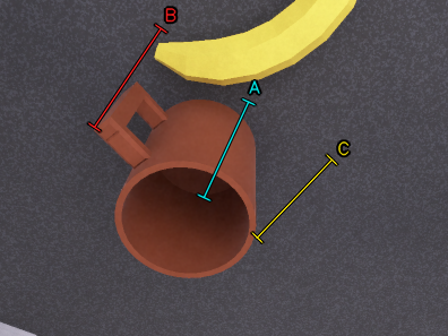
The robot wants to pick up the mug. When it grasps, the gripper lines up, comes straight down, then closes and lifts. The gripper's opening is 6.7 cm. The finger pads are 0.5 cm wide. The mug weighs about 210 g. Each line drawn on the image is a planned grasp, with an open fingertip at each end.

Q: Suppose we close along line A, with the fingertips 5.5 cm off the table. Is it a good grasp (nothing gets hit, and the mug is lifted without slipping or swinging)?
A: Yes.
